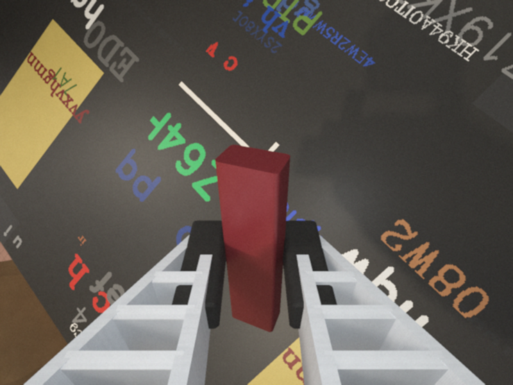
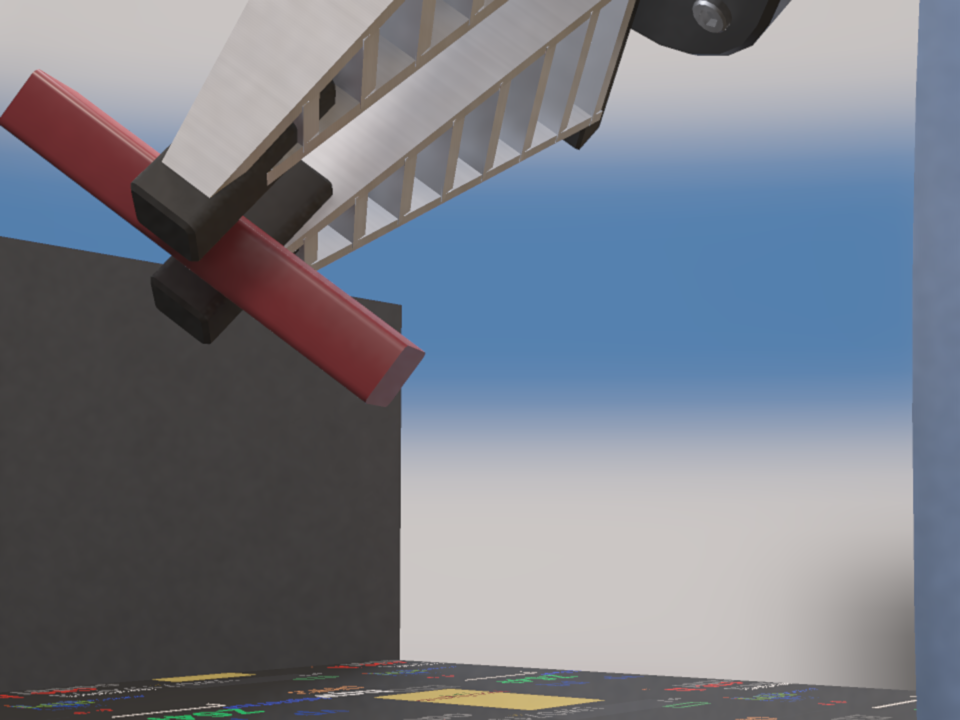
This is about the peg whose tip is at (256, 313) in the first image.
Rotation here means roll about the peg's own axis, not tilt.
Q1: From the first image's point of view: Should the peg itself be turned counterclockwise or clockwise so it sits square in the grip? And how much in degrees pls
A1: counterclockwise, 23 degrees
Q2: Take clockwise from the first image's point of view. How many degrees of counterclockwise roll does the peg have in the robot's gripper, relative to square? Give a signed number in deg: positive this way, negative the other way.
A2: -23
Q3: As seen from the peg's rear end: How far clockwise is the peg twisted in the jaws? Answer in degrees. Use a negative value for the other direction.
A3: +23
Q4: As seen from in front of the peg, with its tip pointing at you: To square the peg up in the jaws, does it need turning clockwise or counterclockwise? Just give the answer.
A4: clockwise
